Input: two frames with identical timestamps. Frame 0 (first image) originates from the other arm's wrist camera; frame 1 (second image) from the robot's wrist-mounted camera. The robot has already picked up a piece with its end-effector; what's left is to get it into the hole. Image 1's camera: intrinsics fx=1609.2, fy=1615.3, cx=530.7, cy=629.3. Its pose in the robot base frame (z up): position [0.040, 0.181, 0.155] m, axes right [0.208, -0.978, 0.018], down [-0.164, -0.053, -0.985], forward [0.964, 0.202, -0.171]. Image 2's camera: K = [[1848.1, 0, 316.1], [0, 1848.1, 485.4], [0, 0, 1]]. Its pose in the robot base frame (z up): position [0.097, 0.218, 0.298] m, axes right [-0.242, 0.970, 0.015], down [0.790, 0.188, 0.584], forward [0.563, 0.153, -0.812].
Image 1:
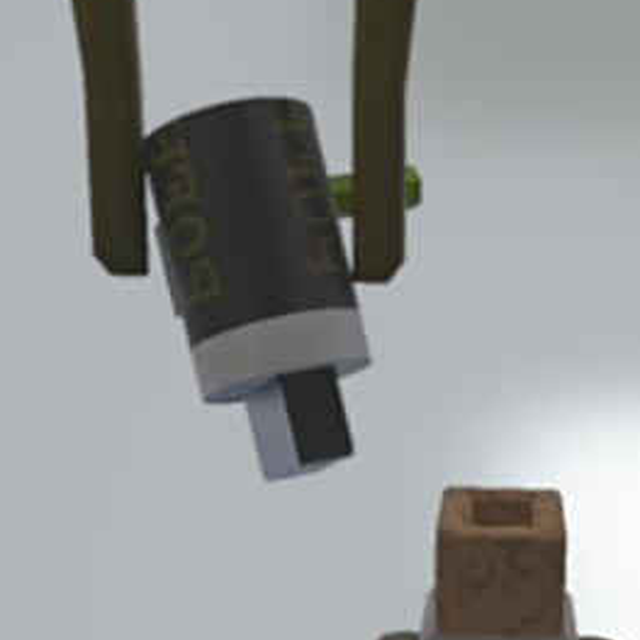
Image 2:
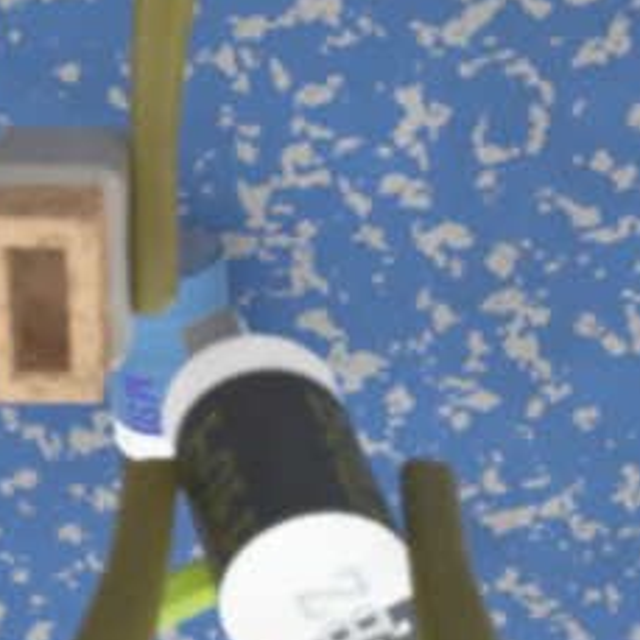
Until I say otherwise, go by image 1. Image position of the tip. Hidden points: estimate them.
[308, 469]
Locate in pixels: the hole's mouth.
[502, 508]
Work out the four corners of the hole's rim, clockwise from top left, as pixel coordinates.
[473, 492], [532, 494], [533, 525], [470, 523]
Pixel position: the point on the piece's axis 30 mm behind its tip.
[235, 167]
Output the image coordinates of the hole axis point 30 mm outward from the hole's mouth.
[510, 187]
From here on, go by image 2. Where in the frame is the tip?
[232, 359]
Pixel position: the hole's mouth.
[38, 313]
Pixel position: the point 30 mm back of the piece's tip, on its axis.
[309, 568]
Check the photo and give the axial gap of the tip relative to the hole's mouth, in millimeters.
3 mm
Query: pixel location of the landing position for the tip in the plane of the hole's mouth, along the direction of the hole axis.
[232, 348]
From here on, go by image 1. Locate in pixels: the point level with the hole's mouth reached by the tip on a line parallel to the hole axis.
[309, 495]
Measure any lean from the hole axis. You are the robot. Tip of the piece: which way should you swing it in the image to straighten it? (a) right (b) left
b
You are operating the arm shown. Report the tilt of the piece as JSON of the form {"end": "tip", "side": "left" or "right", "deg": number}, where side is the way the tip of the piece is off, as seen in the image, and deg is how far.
{"end": "tip", "side": "right", "deg": 13.9}
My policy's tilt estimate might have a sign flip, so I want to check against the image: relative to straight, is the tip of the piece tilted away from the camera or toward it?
The tip is tilted toward the camera.
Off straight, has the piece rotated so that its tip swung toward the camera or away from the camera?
Toward the camera
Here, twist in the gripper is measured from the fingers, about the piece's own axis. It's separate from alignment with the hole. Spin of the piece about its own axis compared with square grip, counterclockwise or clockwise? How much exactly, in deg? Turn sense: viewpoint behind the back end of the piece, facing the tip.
Counterclockwise, 23.4 deg
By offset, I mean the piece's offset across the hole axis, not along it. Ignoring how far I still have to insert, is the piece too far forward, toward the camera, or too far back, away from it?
It's too far back.
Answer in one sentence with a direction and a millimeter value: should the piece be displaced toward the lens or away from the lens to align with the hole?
It should be displaced 5 mm toward the lens.
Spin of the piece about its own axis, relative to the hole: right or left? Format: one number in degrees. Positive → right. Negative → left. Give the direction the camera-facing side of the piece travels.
+25.2
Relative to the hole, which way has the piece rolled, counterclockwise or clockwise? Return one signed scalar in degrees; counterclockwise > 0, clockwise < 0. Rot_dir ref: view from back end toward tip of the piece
+25.2
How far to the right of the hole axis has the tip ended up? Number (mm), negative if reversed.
-19
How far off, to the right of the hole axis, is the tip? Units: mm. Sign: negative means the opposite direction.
-19
